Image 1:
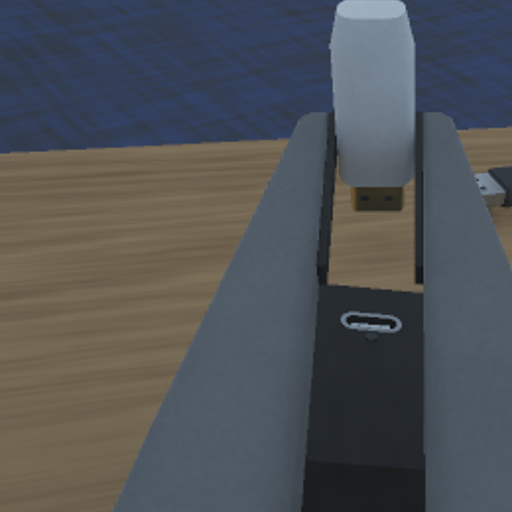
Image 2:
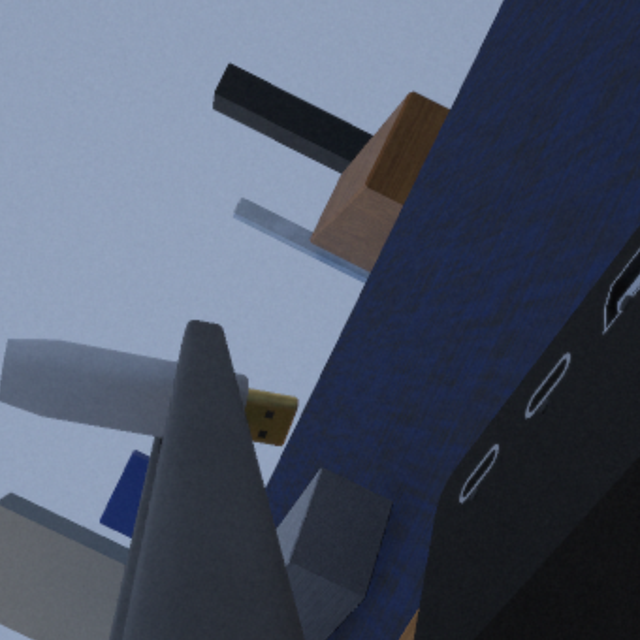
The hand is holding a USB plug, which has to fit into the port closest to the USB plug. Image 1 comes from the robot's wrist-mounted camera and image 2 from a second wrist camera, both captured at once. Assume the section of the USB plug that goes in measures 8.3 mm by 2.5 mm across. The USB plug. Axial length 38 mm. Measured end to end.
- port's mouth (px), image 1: (371,322)
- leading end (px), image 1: (377,207)
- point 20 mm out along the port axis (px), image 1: (384,224)
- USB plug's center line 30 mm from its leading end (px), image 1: (372,55)
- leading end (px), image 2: (290,422)
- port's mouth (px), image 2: (479,474)
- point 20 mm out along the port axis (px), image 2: (347,409)
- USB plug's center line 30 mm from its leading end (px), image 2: (63,381)
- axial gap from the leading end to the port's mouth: 26.5 mm
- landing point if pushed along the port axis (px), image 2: (468,509)
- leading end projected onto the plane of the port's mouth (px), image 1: (359,341)

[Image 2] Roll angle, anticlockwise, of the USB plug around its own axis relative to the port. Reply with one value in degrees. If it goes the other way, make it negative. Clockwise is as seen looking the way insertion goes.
0

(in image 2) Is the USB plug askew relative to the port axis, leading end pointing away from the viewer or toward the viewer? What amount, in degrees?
away, 7 degrees

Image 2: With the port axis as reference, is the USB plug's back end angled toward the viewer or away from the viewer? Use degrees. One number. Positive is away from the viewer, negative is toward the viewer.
-7

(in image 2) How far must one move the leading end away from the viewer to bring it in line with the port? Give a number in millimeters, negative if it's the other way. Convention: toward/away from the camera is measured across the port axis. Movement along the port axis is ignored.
3.1

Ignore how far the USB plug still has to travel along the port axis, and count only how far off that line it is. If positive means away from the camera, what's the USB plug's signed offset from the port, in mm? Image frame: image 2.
-3.1 mm

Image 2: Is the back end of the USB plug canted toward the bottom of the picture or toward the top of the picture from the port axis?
down
